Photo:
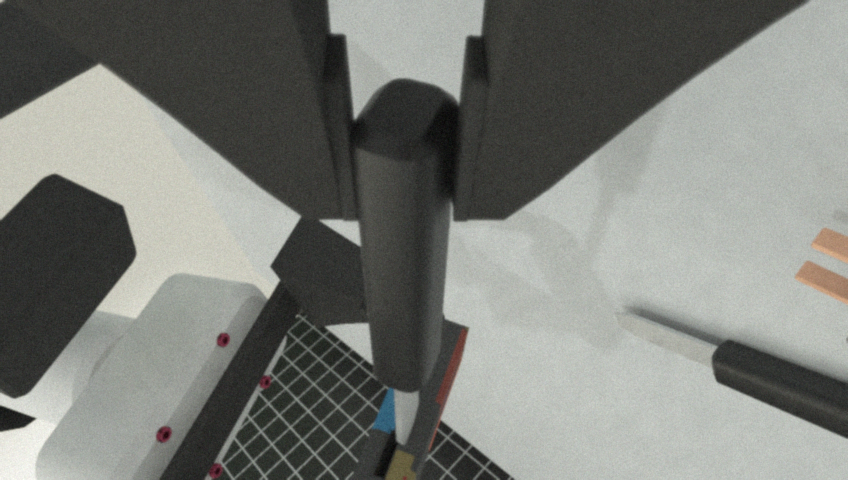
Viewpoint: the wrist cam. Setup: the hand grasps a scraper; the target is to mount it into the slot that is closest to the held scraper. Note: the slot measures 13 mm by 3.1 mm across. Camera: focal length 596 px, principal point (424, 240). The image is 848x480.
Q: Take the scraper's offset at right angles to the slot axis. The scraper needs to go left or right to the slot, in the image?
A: Left
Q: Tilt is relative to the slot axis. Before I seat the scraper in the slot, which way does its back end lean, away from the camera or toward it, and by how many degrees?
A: Away from the camera, by 4 degrees.
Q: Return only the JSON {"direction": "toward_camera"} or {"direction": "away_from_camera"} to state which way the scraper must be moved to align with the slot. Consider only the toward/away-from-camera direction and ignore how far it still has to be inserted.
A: {"direction": "toward_camera"}
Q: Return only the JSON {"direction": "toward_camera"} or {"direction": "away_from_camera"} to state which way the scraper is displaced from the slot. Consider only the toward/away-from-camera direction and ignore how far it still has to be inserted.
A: {"direction": "away_from_camera"}
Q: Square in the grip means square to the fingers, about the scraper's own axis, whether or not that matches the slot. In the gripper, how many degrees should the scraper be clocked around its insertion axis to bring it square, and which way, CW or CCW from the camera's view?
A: 21° CCW
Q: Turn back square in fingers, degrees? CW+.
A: -21°
